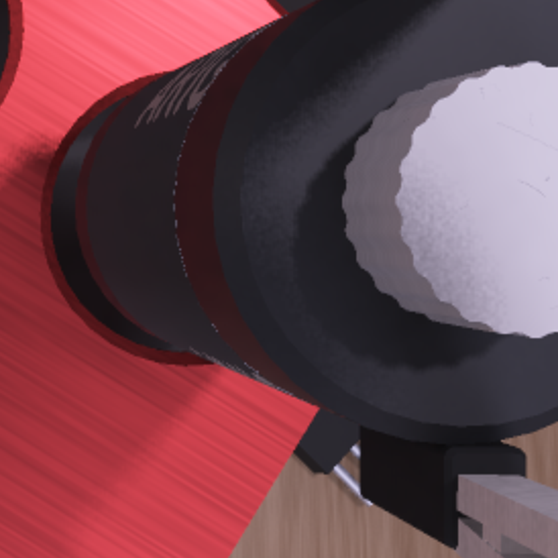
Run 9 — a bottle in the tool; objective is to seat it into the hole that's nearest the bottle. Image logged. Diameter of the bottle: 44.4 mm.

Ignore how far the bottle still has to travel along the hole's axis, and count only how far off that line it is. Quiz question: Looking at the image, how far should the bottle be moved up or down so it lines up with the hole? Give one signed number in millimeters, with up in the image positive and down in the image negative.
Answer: -1 mm

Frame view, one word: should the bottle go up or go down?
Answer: down
